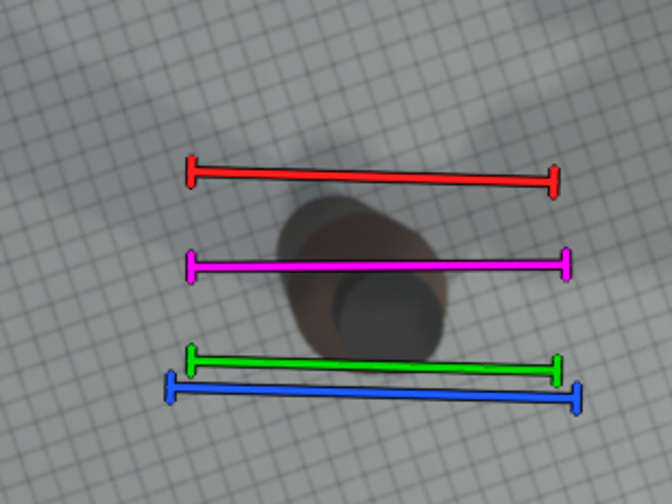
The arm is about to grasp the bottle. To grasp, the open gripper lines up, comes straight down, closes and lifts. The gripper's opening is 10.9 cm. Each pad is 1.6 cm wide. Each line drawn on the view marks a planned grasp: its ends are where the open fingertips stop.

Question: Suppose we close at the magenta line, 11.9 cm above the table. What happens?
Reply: It's held firmly, and lifts cleanly.
